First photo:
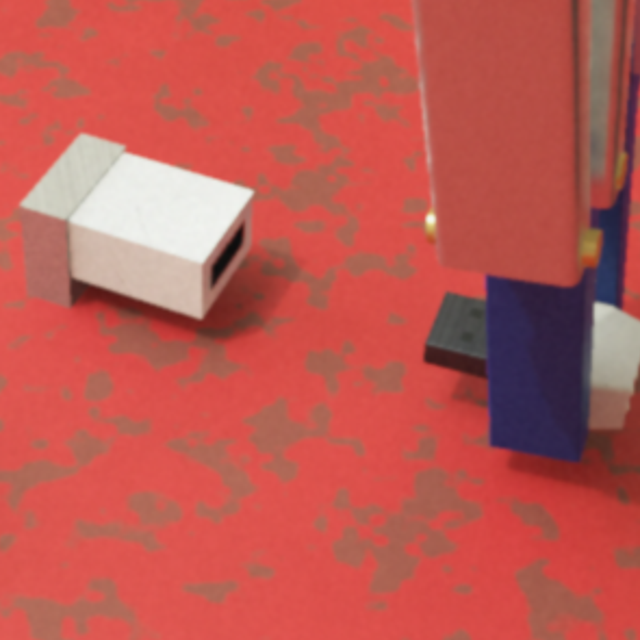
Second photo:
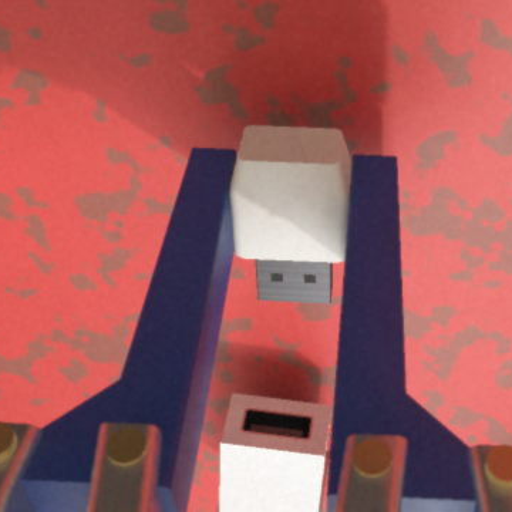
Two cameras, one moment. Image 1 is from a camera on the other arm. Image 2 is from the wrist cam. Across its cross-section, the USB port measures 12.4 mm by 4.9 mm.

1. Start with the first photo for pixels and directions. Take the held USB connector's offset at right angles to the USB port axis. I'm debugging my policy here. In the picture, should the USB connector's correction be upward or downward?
Upward

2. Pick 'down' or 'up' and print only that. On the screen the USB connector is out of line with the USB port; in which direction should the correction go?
up

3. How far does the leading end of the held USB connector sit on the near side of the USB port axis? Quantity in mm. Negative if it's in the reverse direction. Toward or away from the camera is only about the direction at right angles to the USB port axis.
+1.1

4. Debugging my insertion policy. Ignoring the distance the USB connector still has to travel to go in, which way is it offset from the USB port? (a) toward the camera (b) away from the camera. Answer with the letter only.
a

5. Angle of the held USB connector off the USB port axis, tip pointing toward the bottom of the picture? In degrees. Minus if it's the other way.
+3

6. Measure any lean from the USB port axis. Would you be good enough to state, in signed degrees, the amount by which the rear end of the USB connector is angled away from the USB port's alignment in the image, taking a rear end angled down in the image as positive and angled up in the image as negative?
-3°

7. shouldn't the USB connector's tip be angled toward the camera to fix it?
no

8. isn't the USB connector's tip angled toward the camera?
yes

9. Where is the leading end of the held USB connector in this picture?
(434, 326)

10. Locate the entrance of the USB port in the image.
(227, 254)

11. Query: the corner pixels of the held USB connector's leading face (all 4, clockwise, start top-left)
(445, 289), (443, 310), (421, 363), (424, 342)

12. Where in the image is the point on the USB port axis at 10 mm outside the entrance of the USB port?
(285, 272)

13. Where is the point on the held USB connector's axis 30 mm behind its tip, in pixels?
(631, 375)

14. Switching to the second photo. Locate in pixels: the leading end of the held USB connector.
(295, 293)

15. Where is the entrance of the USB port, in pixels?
(277, 424)

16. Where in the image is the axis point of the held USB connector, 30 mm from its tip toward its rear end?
(291, 147)

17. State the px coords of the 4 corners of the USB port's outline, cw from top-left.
(246, 409), (311, 417), (308, 439), (242, 430)

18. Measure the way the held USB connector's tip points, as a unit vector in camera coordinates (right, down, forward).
[-0.03, 0.78, 0.63]

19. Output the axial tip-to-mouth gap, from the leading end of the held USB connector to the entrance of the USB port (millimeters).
35.0 mm

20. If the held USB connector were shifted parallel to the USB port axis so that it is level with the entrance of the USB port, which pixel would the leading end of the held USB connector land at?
(285, 424)

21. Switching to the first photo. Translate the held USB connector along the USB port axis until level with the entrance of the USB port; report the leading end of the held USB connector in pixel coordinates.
(223, 260)

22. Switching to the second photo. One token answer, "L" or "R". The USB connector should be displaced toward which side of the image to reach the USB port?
L
